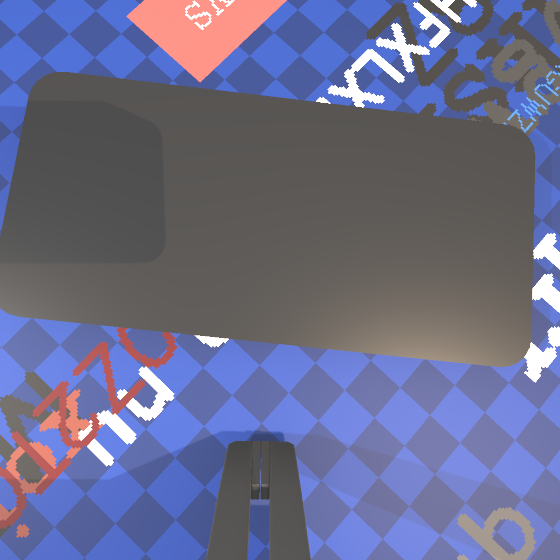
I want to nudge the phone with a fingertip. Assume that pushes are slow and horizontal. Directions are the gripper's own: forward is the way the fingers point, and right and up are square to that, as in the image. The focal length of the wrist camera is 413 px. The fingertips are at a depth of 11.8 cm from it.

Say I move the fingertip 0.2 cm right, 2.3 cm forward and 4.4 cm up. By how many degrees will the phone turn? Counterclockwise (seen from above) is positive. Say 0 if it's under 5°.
0

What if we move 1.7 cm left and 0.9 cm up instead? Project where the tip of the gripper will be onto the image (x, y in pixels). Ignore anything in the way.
[201, 421]

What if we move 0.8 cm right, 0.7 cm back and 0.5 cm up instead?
[290, 450]
